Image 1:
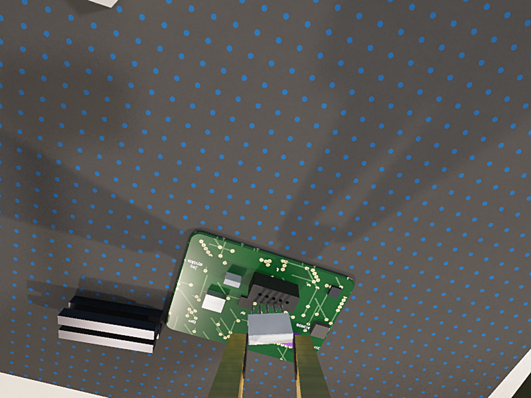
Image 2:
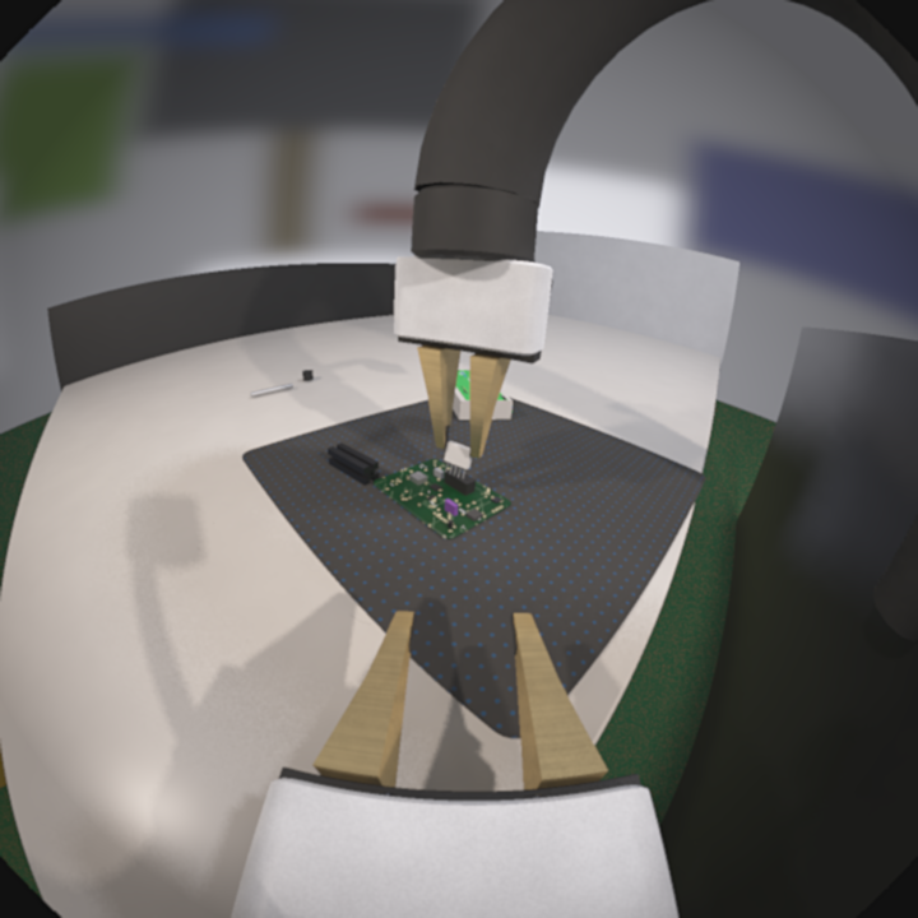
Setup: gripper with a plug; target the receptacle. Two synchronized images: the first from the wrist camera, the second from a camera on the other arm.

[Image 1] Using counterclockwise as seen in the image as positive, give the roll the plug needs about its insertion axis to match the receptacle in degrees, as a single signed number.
-19

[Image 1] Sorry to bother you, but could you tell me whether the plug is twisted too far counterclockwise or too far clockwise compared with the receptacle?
Counterclockwise

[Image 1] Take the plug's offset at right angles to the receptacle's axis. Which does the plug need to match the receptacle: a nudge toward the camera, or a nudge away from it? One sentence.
It needs a nudge toward the camera.

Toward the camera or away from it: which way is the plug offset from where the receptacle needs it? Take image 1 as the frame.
Away

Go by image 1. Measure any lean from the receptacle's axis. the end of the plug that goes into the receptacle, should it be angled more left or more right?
right

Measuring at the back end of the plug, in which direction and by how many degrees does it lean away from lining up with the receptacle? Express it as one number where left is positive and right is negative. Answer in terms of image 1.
-6°

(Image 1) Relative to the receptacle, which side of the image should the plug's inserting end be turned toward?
Right

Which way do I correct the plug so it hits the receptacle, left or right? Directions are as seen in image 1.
right

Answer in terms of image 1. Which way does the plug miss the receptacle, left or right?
left

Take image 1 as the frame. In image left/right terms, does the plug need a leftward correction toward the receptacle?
No

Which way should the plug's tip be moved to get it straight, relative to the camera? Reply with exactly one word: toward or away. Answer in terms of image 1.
toward

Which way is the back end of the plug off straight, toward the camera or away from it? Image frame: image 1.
Toward the camera, by 7°.
